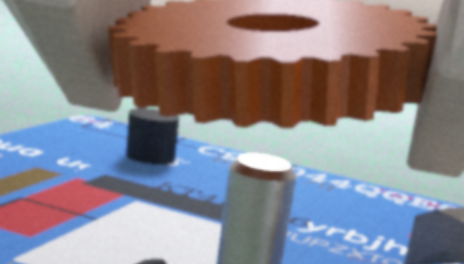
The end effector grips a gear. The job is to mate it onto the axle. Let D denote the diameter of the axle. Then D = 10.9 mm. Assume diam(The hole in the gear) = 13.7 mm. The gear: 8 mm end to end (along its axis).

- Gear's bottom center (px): (272, 79)
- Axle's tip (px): (264, 161)
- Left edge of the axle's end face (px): (239, 157)
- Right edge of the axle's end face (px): (289, 165)
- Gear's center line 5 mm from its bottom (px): (272, 44)
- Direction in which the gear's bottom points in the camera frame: [-0.01, 0.85, 0.53]
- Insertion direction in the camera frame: [-0.15, 0.89, 0.43]
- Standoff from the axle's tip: 12.6 mm
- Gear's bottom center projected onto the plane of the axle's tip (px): (260, 159)
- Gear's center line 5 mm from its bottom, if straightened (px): (277, 44)
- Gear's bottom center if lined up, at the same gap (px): (276, 80)
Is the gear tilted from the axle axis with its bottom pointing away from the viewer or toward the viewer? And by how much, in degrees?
6° away
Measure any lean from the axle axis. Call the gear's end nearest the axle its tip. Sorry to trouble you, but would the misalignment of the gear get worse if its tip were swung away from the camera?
Yes
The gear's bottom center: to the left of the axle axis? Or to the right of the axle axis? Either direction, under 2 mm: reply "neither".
neither
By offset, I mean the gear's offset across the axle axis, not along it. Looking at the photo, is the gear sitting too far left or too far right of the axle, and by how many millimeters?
Too far left, 0.7 mm
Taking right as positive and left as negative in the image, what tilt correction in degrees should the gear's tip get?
-8°
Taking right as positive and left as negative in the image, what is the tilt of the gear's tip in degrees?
8°
